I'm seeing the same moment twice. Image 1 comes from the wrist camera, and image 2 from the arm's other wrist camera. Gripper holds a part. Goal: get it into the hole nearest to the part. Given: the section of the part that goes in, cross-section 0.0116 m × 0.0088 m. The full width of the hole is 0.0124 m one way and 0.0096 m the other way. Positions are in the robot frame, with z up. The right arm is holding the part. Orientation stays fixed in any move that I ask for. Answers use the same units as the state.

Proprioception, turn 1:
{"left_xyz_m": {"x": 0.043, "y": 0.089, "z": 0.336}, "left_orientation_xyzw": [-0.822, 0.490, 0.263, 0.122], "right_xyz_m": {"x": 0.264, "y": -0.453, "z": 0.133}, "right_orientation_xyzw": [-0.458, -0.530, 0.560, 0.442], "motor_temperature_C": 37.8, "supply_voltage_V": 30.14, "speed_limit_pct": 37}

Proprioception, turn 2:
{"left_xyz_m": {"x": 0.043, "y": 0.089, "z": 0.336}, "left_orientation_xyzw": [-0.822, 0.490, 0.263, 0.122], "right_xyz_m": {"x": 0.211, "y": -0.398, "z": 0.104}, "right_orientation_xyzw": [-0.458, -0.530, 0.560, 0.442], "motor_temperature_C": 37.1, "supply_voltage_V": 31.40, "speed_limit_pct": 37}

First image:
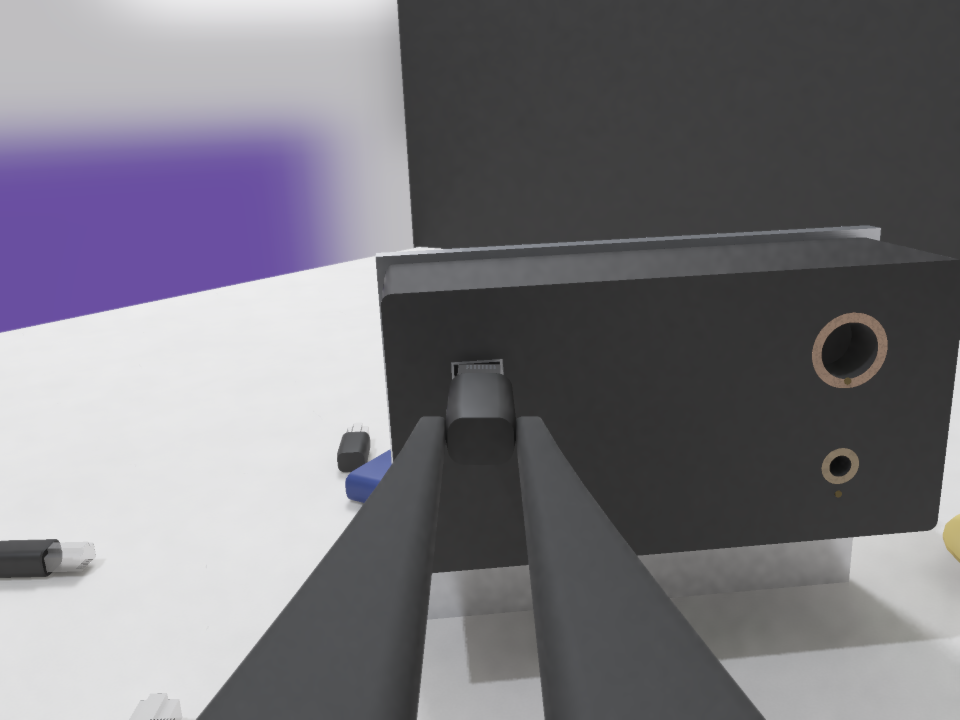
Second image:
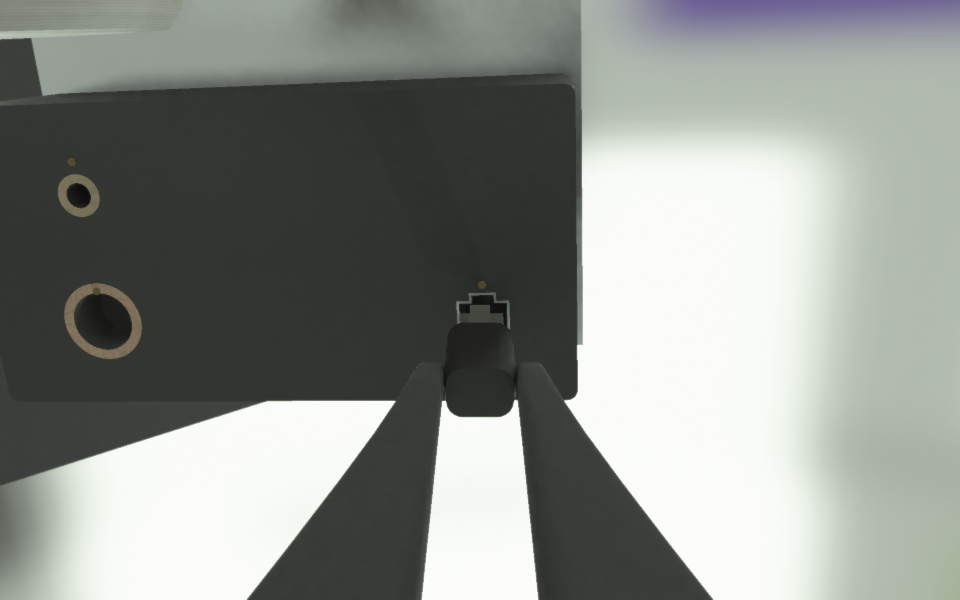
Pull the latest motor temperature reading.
37.1 C
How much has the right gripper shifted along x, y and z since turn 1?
{"x": -0.053, "y": 0.055, "z": -0.029}
